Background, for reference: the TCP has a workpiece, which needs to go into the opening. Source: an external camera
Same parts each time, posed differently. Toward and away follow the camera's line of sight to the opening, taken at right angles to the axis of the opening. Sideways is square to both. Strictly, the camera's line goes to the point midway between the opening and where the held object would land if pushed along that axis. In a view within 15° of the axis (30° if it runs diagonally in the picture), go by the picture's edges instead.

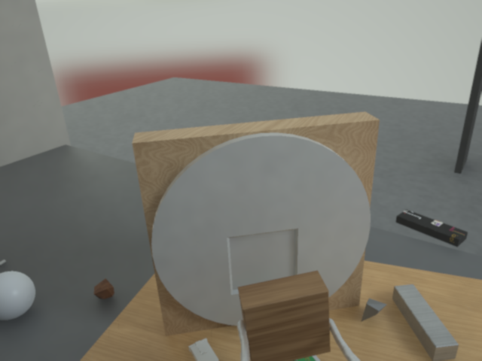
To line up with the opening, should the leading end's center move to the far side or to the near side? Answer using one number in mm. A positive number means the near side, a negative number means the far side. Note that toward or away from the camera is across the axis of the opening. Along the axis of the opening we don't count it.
-9
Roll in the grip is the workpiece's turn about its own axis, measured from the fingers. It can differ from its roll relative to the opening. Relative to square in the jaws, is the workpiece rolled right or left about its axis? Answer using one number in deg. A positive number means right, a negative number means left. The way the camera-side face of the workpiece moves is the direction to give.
-14.5
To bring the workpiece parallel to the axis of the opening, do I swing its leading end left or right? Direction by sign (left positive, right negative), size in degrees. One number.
0.0
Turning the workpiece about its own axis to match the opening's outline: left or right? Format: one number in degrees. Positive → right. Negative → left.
4.5
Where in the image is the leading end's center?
x=281, y=308
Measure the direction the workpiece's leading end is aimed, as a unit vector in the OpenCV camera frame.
[-0.16, -0.41, 0.90]

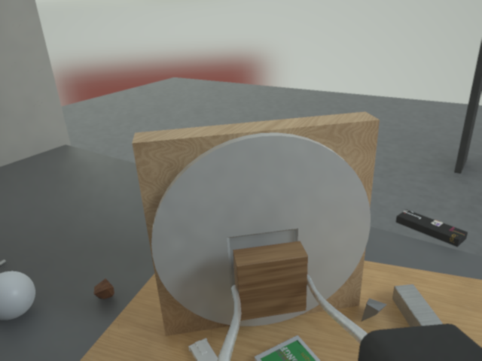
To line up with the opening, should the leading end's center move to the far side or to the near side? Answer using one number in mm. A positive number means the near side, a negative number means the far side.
0
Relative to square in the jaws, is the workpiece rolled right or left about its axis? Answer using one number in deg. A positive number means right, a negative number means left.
0.0
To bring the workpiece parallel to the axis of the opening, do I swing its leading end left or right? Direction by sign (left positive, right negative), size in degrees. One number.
0.0
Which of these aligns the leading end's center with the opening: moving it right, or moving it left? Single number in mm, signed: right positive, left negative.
0
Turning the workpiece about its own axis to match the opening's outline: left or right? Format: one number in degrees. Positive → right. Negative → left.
0.0
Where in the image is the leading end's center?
x=267, y=272
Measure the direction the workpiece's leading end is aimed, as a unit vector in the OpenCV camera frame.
[-0.16, -0.41, 0.90]

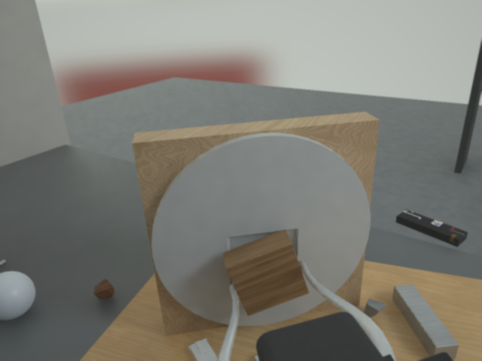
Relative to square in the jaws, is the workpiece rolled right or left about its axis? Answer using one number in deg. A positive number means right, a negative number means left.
-3.1
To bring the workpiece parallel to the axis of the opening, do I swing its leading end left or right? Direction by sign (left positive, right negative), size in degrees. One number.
0.7
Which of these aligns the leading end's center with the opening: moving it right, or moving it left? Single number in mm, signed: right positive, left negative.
1
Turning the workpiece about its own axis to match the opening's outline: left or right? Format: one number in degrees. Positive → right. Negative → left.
16.5
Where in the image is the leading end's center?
x=263, y=265
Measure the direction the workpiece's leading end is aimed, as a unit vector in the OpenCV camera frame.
[-0.15, -0.42, 0.90]

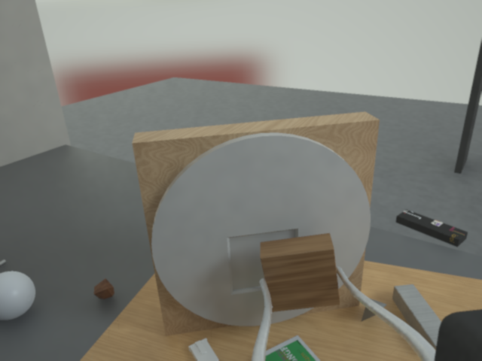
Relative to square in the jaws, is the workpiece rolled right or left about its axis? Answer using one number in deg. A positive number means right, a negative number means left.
-7.0
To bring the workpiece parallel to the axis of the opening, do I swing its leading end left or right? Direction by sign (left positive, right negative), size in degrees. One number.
11.8
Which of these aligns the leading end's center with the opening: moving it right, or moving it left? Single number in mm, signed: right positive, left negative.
-27
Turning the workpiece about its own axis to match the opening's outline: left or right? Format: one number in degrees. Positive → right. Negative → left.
8.5
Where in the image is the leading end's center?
x=299, y=264
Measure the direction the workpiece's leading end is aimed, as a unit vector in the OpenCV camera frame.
[0.05, -0.43, 0.90]

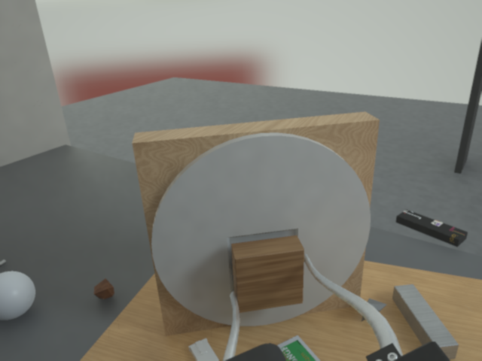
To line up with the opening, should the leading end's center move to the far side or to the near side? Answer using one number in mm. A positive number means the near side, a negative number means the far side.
0
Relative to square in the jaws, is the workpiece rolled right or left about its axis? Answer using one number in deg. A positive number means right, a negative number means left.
25.3
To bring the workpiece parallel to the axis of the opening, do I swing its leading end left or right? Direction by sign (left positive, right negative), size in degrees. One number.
0.0
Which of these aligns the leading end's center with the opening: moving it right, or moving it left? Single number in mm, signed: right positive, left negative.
0
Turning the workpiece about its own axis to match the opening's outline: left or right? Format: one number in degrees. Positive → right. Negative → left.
0.0
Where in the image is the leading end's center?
x=264, y=266
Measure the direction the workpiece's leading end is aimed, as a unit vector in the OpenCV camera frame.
[-0.16, -0.42, 0.90]

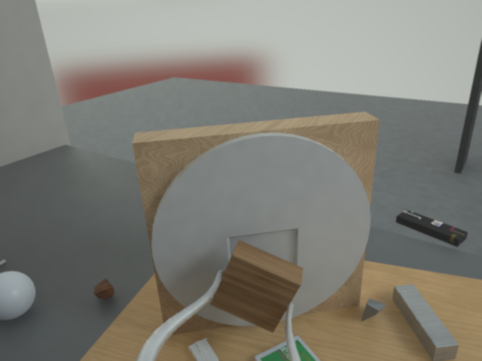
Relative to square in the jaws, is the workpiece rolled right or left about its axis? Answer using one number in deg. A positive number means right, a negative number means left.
-1.4
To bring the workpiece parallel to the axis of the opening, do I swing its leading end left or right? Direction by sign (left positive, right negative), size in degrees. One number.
20.6
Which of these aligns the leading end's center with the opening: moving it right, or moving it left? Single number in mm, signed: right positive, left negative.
8
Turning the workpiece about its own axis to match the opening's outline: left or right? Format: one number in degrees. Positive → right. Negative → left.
-22.8
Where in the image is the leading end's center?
x=258, y=278
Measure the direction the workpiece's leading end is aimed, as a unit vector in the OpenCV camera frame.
[0.21, -0.41, 0.89]

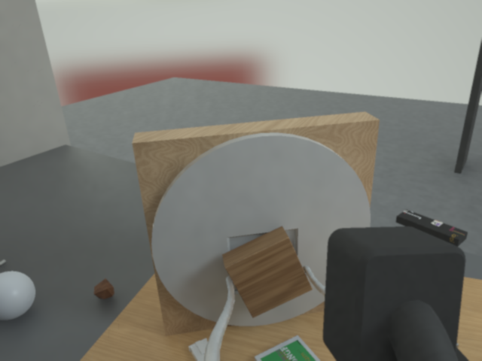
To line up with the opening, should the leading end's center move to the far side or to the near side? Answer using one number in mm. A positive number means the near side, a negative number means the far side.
0
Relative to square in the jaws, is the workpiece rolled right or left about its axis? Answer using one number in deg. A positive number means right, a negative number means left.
-20.7
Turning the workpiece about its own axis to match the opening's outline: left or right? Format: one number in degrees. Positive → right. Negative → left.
20.7
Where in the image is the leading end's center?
x=264, y=265
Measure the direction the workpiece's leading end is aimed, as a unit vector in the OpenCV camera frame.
[-0.15, -0.32, 0.94]

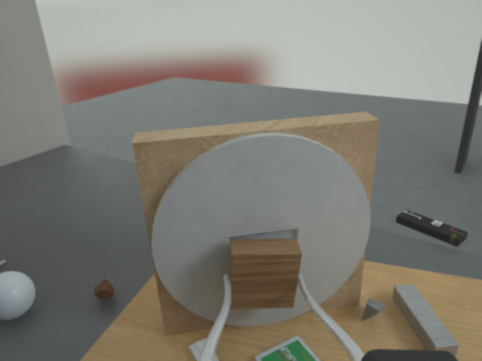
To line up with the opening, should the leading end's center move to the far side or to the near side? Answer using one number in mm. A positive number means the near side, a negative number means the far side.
-2
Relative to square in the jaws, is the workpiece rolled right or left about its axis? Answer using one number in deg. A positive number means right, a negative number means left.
-0.5
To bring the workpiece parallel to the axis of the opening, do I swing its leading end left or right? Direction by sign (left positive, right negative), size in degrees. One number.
2.4
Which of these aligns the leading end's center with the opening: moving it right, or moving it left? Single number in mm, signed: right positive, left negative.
4
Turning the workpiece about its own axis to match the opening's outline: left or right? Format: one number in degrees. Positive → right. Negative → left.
-6.6
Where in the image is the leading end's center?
x=260, y=266
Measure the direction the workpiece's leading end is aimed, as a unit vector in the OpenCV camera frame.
[-0.12, -0.42, 0.90]
